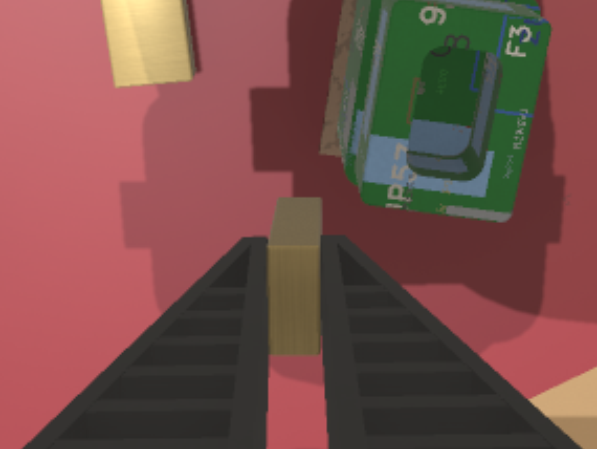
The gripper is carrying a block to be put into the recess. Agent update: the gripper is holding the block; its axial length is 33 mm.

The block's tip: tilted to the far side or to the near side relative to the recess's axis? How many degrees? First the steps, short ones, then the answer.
Tip at (299, 243)
30 mm back along its center line: (294, 295)
If it were straight, that would be at (302, 312)
The difference has a component of 17.6 px to the near side
At about 6.12 px/mm, that's 17.6 / 6.12 = 2.9 mm
Its back end leans asin(2.9 / 30) = 6° that way, so its tip points to the far side
Answer: Far side, 6°
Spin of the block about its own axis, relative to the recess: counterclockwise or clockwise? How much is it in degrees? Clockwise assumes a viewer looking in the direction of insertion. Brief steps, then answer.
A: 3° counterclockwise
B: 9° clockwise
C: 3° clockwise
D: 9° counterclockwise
Across its tip, its midline runs from (278, 243) to (321, 243)
Matched to the recess, that would run from (278, 240) to (321, 246)
So it's rolled about 9° counterclockwise
Answer: D
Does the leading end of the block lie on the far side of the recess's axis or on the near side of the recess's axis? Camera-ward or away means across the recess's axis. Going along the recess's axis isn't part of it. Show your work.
Tip at (299, 243), recess at (453, 115)
Gap along the axis ≈ 3.3 mm
Pushed straight in, it lands at (299, 237)
Its miss has a component of 77.8 px to the far side
Scale that way ≈ 5.38 px/mm
Offset = 77.8 / 5.38 = 14.5 mm
Answer: Far side
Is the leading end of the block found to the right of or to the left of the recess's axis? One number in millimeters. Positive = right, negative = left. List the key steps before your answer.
Tip at (299, 243), recess at (453, 115)
Gap along the axis ≈ 3.3 mm
Pushed straight in, it lands at (299, 237)
Its miss has a component of 180.6 px left
Scale that way ≈ 5.65 px/mm
Offset = 180.6 / 5.65 = 32.0 mm
Answer: -32.0
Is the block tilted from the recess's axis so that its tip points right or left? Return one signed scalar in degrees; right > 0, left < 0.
1
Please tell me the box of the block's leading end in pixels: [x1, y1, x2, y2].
[277, 196, 322, 289]
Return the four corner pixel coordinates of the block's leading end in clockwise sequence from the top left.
(277, 196), (321, 196), (322, 289), (278, 289)
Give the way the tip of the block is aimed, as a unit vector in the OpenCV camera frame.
[0.05, -0.23, 0.97]
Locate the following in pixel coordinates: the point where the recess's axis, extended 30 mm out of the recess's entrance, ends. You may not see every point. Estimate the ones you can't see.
(483, 162)
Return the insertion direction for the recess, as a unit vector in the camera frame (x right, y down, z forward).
[0.01, -0.32, 0.95]
